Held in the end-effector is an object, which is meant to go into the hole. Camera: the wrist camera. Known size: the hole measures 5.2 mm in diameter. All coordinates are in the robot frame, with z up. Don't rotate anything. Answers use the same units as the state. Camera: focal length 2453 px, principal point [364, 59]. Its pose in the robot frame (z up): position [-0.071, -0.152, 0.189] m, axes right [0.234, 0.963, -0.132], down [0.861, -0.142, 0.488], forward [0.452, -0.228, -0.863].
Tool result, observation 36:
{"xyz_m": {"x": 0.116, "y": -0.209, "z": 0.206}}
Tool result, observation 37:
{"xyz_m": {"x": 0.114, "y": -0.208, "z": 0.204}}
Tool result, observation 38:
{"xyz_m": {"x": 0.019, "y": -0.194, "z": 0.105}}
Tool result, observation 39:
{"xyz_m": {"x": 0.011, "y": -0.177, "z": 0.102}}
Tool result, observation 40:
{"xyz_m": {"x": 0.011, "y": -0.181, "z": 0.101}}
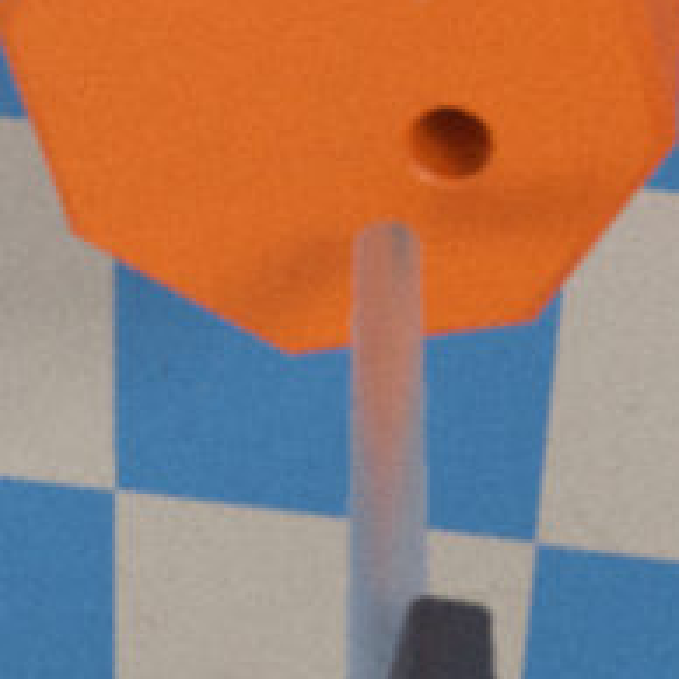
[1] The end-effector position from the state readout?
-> {"x": 0.011, "y": -0.181, "z": 0.101}
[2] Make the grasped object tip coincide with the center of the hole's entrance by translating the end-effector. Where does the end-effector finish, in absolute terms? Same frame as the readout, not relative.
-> {"x": 0.007, "y": -0.176, "z": 0.097}
